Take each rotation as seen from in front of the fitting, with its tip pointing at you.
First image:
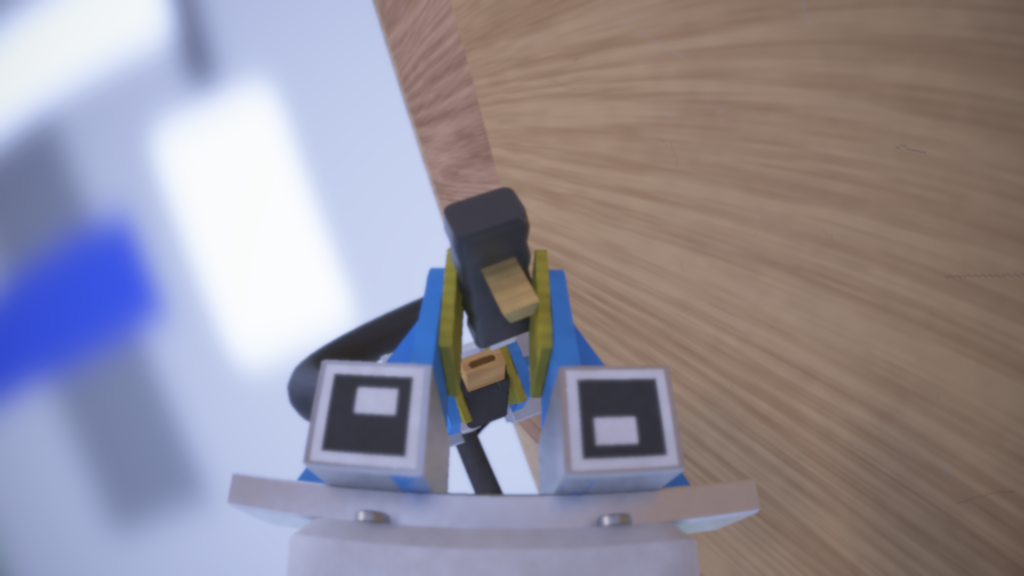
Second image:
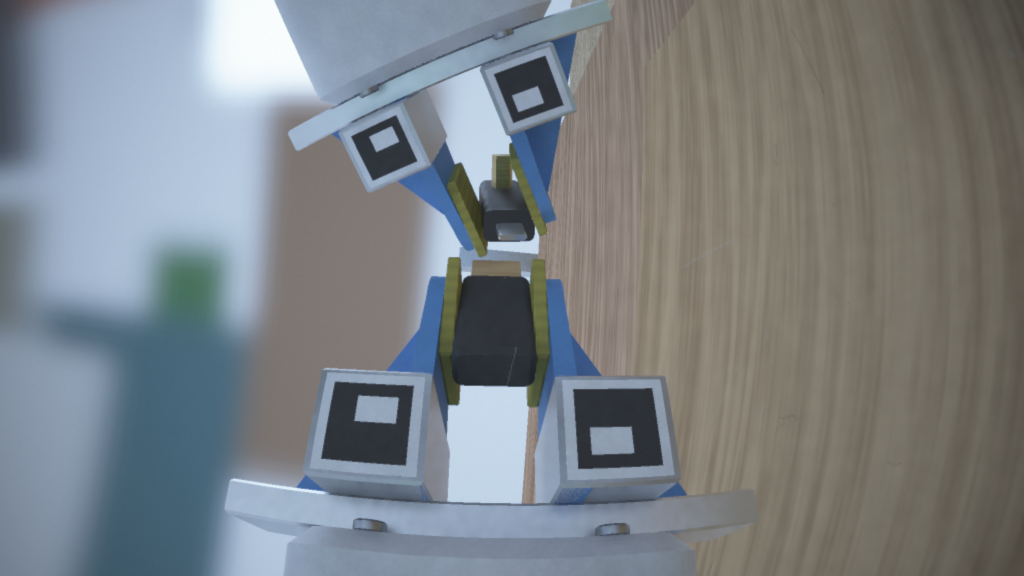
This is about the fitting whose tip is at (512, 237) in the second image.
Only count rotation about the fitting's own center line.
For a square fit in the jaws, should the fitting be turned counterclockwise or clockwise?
counterclockwise

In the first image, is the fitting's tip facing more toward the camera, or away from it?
away
